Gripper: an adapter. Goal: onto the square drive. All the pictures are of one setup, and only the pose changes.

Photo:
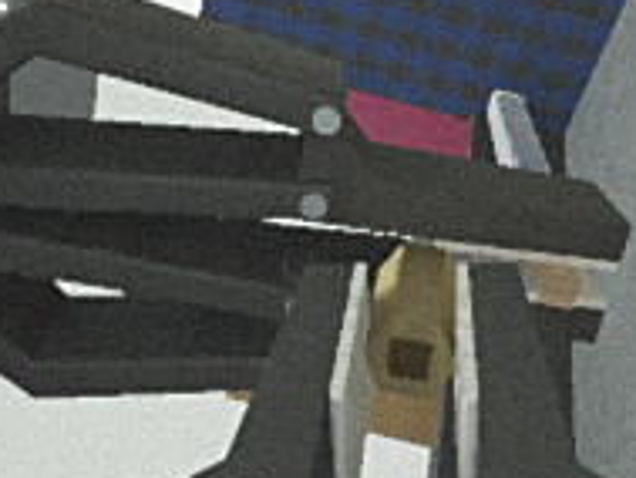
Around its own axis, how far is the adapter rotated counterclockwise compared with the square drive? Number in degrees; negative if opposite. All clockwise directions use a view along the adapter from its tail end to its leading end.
2.6
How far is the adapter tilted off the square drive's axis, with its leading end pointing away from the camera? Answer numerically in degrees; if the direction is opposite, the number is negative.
0.6
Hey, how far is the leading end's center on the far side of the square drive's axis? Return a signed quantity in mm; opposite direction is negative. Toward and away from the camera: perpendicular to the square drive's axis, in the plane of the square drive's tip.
-7.3
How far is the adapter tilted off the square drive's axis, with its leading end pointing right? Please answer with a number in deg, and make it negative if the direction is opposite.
2.0
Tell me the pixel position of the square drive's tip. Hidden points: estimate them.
[560, 290]
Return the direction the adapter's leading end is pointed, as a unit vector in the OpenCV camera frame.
[0.09, -0.40, 0.91]

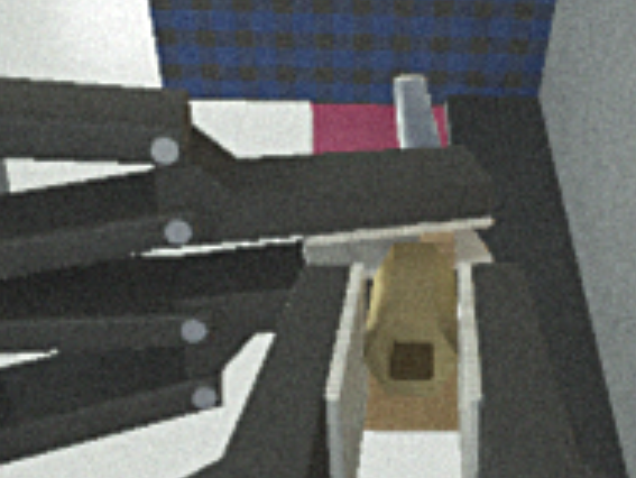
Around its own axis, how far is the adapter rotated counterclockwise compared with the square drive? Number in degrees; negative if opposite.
-0.3
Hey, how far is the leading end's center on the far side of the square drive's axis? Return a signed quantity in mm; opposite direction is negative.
0.0
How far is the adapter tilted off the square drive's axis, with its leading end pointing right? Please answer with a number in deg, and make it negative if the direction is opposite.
3.8
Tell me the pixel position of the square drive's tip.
[438, 257]
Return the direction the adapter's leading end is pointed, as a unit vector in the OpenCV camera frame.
[0.06, -0.41, 0.91]

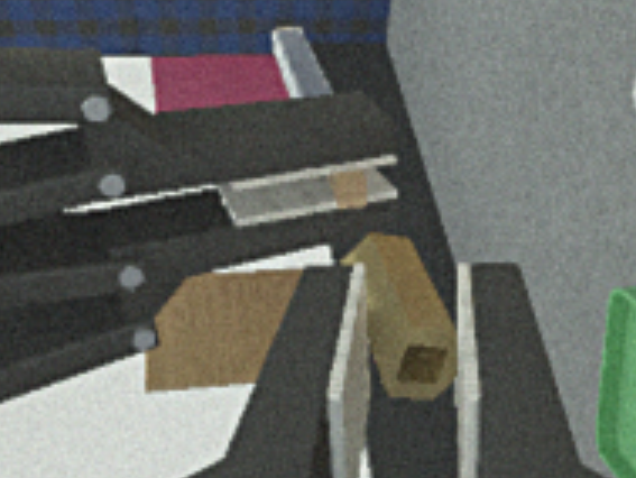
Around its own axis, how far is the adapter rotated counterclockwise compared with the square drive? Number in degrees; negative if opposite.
-16.6
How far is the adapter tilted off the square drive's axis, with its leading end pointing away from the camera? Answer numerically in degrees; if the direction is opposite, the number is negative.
-2.8
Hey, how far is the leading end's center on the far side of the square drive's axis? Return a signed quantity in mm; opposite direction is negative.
1.7
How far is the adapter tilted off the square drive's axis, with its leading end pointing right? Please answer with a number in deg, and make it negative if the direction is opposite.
-0.3
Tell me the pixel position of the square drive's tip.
[352, 193]
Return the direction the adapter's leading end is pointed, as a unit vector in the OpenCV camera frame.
[-0.22, -0.49, 0.84]

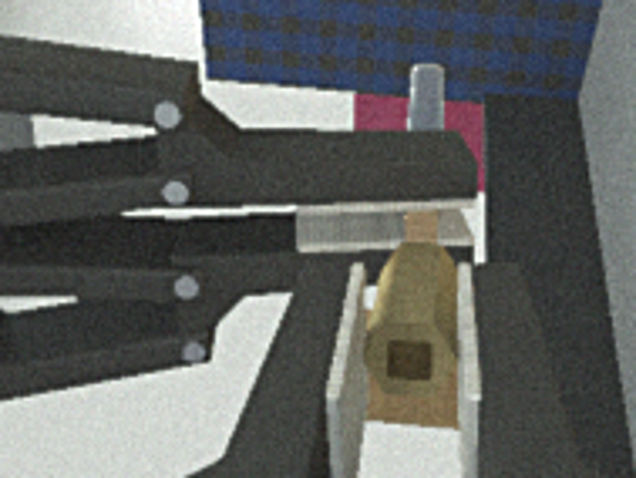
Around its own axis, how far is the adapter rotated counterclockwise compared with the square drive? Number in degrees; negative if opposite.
2.3
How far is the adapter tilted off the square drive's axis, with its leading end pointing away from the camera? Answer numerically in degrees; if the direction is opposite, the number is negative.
-0.1
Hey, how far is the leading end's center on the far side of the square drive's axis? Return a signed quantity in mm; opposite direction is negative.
1.6
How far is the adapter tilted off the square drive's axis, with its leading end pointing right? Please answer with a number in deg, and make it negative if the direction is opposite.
2.6
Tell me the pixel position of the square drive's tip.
[421, 233]
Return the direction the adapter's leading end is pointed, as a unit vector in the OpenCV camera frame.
[0.10, -0.41, 0.91]

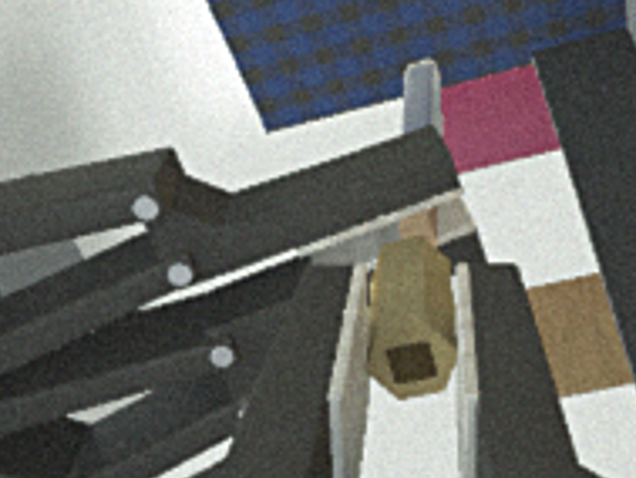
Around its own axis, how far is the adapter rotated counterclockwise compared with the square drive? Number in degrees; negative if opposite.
-4.4
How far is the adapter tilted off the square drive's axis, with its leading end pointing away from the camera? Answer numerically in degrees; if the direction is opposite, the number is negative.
-1.8
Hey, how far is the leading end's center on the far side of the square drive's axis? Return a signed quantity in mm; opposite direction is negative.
-0.6
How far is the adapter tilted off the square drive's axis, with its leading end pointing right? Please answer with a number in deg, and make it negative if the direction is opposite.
-1.7
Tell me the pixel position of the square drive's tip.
[418, 237]
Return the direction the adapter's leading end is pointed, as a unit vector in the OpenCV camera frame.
[0.02, -0.46, 0.89]

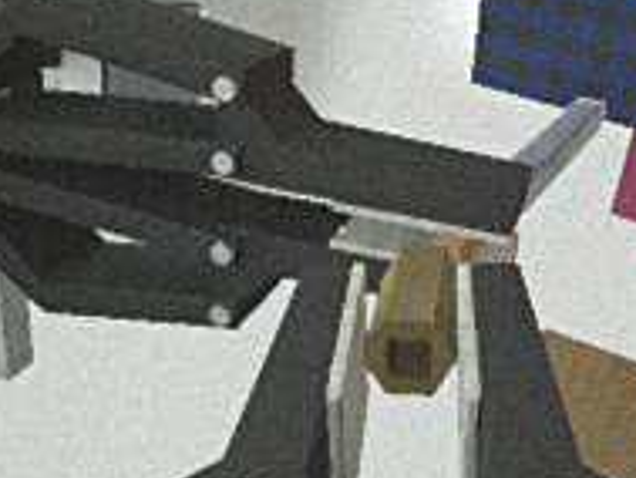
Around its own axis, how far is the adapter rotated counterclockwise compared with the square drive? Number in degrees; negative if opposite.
8.1
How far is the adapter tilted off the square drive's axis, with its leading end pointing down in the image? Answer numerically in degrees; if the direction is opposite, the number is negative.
-1.2
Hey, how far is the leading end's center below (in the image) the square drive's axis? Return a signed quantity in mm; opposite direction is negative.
0.0
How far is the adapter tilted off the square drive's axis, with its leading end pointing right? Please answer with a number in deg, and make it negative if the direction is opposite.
-17.4
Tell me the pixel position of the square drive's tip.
[443, 257]
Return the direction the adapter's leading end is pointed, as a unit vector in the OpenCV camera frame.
[0.12, -0.39, 0.91]

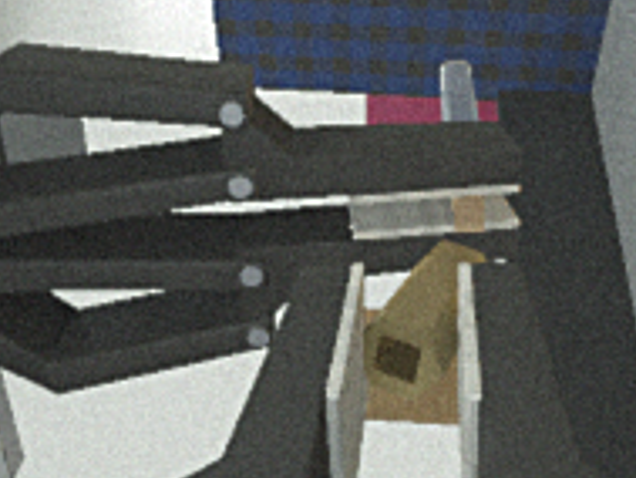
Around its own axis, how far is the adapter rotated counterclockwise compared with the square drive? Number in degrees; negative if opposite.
-11.7
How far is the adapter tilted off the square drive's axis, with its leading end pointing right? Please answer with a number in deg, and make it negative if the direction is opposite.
18.5
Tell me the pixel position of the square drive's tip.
[469, 217]
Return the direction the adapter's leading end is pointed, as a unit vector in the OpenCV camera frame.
[0.37, -0.40, 0.84]
